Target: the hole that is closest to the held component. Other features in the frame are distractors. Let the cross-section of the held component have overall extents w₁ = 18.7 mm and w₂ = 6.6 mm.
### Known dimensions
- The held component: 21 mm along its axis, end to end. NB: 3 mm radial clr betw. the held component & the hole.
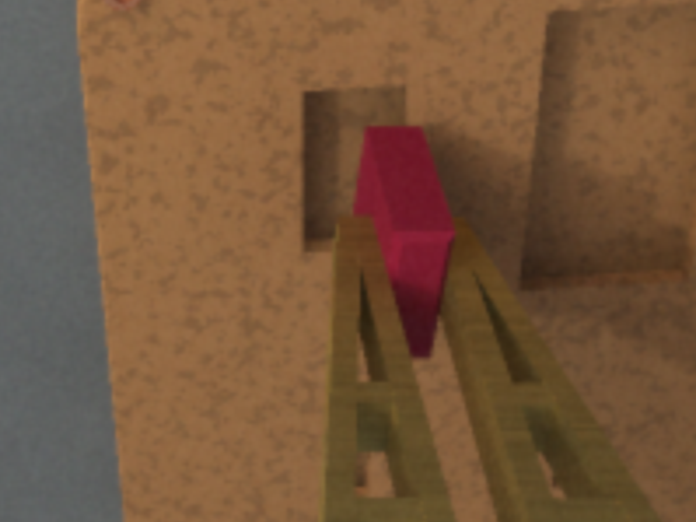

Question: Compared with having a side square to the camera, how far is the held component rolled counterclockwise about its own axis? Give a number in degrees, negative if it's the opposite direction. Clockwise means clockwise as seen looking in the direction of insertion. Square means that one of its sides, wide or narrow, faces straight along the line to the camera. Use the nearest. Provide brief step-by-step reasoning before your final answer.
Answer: Across its leading end, its midline runs from (362, 184) to (402, 184)
Square to the camera, that would run from (362, 189) to (402, 179)
So it's rolled about 19° clockwise
Answer: -19
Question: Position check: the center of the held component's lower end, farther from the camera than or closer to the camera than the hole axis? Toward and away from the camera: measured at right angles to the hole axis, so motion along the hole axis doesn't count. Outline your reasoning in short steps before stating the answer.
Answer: Leading end at (382, 184), hole at (353, 172)
Gap along the axis ≈ 1.1 mm
Pushed straight in, it lands at (380, 179)
Its miss has a component of 13.4 px farther from the camera
Scale that way ≈ 6.48 px/mm
Offset = 13.4 / 6.48 = 2.1 mm
Answer: farther
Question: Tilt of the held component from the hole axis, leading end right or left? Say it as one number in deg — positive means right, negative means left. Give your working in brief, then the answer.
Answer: Leading end at (382, 184)
20 mm back along its center line: (413, 298)
If it were straight, that would be at (413, 297)
The difference has a component of 0.6 px left
At about 9.27 px/mm, that's 0.6 / 9.27 = 0.1 mm
Its back end leans asin(0.1 / 20) = 0° that way
Answer: 0
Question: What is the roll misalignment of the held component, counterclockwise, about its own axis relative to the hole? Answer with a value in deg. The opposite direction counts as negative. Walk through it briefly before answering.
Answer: Across its leading end, its midline runs from (362, 184) to (402, 184)
Matched to the hole, that would run from (362, 186) to (402, 183)
So it's rolled about 5° clockwise
Answer: -5
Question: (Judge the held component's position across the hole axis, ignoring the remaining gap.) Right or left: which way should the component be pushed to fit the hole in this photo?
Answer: It should be pushed to the left.
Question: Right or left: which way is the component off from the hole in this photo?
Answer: It's off to the right.
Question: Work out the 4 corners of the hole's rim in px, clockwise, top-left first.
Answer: (301, 91), (410, 84), (402, 247), (301, 253)
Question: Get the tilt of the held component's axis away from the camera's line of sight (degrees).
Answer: 40°
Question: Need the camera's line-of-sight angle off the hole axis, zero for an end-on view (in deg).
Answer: 39°
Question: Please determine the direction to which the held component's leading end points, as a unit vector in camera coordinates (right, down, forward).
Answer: [0.01, -0.56, 0.83]
